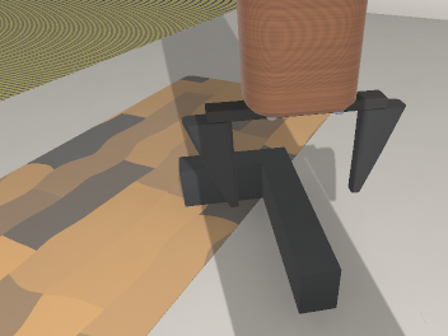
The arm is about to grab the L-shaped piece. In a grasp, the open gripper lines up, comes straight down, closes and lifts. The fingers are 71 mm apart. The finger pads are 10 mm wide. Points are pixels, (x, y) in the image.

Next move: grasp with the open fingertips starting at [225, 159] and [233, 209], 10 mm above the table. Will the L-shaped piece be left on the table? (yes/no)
no
